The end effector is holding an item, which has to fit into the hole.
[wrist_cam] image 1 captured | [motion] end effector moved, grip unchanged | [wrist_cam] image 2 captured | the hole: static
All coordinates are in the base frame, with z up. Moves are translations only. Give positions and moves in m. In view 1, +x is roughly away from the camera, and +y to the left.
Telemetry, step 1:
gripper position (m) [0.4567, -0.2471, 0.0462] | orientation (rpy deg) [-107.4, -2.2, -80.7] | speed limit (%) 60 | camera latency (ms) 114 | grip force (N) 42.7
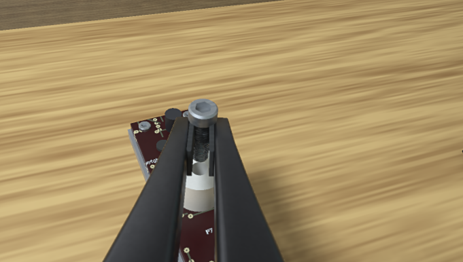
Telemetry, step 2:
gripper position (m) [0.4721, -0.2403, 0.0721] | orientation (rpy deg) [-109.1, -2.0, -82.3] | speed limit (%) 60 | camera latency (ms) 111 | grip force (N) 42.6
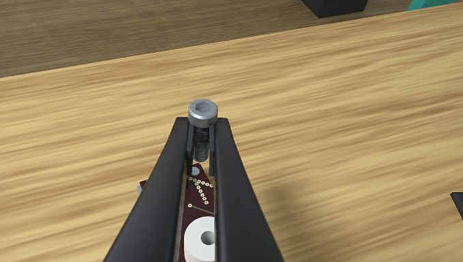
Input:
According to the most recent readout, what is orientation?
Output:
[-109.1, -2.0, -82.3]
